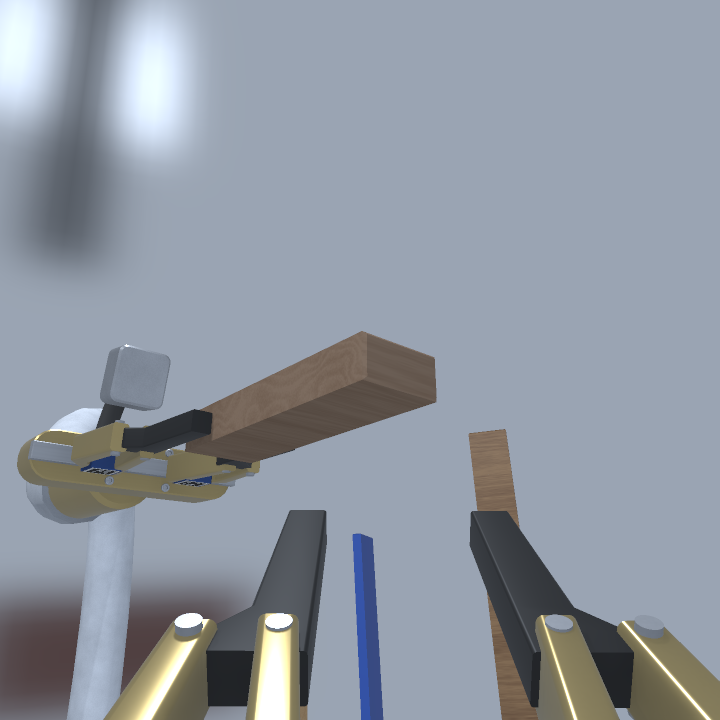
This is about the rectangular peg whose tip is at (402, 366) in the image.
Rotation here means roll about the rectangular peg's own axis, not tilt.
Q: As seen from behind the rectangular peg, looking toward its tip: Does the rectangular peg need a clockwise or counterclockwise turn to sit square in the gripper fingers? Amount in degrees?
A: 0 degrees
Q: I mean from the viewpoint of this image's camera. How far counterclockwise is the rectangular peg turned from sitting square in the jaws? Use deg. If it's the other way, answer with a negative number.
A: 0
